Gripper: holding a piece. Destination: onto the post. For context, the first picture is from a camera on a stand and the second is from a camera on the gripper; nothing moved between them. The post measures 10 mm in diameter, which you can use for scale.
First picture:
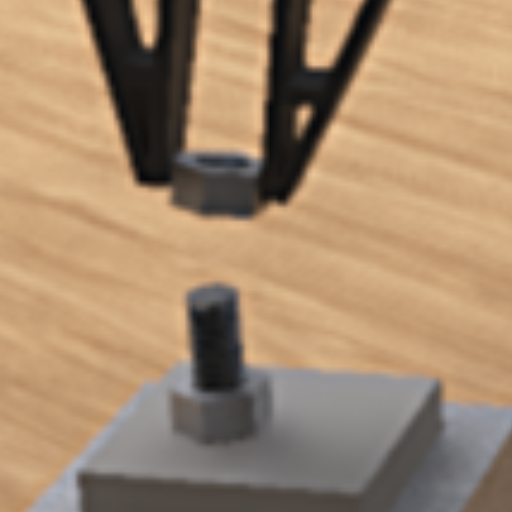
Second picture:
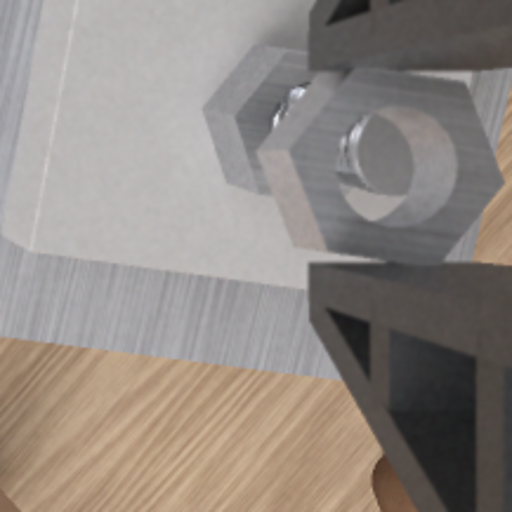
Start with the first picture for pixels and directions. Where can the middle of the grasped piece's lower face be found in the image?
x=219, y=207
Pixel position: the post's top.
x=211, y=293
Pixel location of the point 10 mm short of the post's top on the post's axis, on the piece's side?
x=207, y=241
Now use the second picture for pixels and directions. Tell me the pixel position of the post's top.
x=400, y=148
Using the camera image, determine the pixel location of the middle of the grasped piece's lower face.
x=356, y=166
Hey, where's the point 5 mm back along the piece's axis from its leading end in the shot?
x=379, y=166
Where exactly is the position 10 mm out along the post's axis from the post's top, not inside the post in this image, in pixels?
x=460, y=162
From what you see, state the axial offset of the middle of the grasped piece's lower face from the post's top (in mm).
12.1
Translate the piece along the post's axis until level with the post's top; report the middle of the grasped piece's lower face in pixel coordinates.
x=292, y=149
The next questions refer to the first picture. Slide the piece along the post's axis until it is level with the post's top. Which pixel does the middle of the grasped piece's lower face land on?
x=224, y=269
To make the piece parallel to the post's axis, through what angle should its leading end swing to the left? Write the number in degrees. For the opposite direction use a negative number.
-9.6
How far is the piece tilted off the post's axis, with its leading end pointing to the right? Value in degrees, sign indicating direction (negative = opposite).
-9.6
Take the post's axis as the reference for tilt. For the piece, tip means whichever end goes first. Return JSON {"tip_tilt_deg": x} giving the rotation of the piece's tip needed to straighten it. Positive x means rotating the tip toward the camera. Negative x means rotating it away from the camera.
{"tip_tilt_deg": -5.6}
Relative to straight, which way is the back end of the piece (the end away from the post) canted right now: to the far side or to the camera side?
Far side
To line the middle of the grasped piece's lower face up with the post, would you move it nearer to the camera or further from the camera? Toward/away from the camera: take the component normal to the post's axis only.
nearer
